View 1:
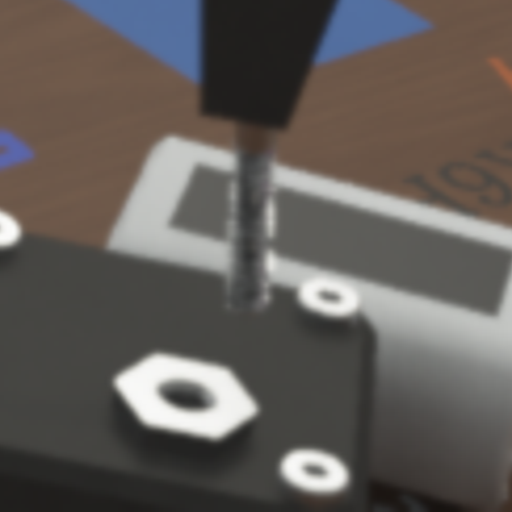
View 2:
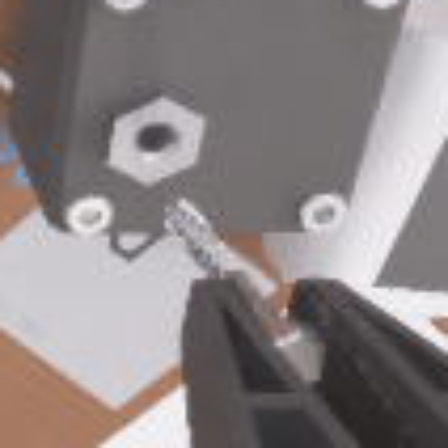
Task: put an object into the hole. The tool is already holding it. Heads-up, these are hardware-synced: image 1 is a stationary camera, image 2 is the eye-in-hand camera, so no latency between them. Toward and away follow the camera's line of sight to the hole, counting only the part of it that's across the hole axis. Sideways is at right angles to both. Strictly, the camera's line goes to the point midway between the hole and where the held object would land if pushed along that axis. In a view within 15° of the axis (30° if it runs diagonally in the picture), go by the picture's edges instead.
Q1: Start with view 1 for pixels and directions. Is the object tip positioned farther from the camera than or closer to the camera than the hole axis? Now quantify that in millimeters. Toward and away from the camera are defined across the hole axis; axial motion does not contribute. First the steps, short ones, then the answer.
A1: View 1: tip at x=246, y=304, hole at x=186, y=395
View 2: tip at x=178, y=214, hole at x=156, y=142
Let g be the gap along the axis, d the offset away from view 1's camera, and s the offset to the right in view 1
s ≈ 3.7 mm
In view 1 it looks 9.4 mm out along the axis: 0.85 g + 0.52 d = 9.4
In view 2 it looks -2.3 mm across the axis (right is positive): 0.8 d - 0.6 s = -2.3
Solving: g = 11.1 mm, d = -0.1 mm
So: 0.1 mm closer
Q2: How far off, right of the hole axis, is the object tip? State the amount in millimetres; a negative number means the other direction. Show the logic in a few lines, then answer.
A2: Tip at x=246, y=304, hole at x=186, y=395
Gap along the axis ≈ 11.1 mm
Pushed straight in, it lands at x=225, y=404
Its miss has a component of 39.8 px right
Scale that way ≈ 10.7 px/mm
Offset = 39.8 / 10.7 = 3.7 mm
So: +3.7
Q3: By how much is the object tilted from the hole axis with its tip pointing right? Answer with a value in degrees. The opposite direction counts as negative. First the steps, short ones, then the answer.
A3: Tip at x=246, y=304
10 mm back along its center line: x=251, y=210
If it were straight, that would be at x=266, y=212
The difference has a component of 15.2 px left
At about 10.9 px/mm, that's 15.2 / 10.9 = 1.4 mm
Its tail end leans asin(1.4 / 10) = 8° that way, so its tip points right
So: +8
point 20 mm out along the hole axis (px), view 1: x=224, y=213
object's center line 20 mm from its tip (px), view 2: x=244, y=299
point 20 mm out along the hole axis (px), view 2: x=211, y=232
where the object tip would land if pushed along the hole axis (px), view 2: x=149, y=165
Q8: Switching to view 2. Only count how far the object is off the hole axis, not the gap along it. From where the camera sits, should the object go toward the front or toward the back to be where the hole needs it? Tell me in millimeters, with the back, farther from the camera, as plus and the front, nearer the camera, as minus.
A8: -3.0 mm
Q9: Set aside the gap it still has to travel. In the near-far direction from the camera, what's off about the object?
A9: It's too far from the camera.
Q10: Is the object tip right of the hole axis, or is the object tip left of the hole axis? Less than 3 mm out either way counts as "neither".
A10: neither
